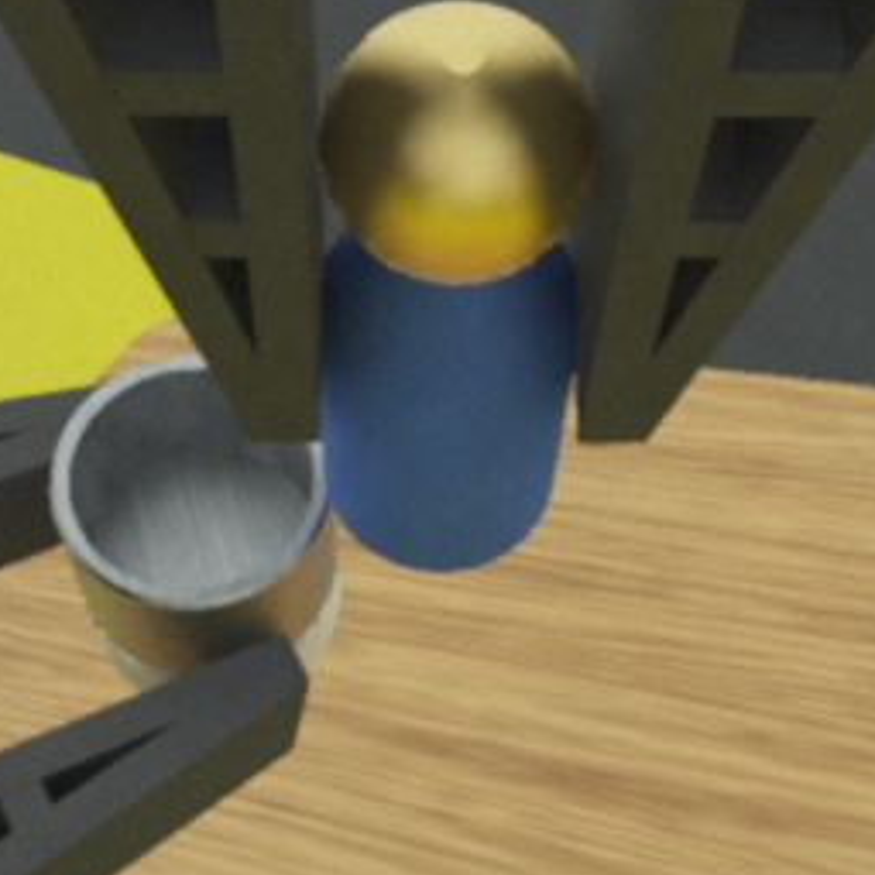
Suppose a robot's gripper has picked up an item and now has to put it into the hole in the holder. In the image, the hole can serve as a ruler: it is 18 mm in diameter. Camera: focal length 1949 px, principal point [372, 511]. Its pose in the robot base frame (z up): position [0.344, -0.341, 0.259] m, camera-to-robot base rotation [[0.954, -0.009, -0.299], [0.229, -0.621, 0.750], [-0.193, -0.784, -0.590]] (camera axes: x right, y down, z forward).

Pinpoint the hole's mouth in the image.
[191, 475]
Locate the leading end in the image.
[438, 469]
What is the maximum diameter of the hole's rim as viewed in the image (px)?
248 px
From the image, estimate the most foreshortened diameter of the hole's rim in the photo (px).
219 px
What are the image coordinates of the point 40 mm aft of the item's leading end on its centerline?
[458, 140]
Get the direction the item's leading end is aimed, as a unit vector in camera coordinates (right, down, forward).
[0.00, 0.43, 0.90]
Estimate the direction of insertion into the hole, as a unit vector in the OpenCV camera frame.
[0.00, 0.43, 0.90]
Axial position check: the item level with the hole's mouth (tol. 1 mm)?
yes
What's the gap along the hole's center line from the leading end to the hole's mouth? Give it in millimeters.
0 mm
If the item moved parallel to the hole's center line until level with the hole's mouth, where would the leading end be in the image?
[438, 470]
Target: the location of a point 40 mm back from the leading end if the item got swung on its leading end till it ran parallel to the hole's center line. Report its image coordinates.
[458, 140]
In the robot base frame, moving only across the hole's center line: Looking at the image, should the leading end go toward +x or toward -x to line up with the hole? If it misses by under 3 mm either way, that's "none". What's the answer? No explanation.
-x
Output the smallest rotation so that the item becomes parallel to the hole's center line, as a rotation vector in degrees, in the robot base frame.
[0, 0, 0]
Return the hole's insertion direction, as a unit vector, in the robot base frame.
[-0.27, 0.41, -0.87]
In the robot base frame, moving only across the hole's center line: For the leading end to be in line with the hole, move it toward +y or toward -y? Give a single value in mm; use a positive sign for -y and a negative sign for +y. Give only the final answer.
+4
